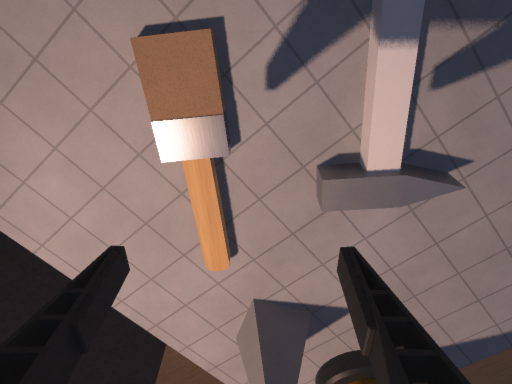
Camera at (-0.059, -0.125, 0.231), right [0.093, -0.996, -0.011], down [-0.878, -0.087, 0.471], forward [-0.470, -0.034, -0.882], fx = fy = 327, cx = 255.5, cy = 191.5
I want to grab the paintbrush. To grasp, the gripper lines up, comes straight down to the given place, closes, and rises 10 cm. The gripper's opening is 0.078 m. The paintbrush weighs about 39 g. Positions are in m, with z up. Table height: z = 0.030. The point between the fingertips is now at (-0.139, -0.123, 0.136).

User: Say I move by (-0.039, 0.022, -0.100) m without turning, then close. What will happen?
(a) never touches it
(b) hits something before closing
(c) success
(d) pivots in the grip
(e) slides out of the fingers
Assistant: c

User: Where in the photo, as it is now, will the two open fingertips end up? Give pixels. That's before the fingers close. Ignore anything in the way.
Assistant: (152, 205) and (264, 205)

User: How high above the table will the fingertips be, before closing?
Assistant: 0.006 m
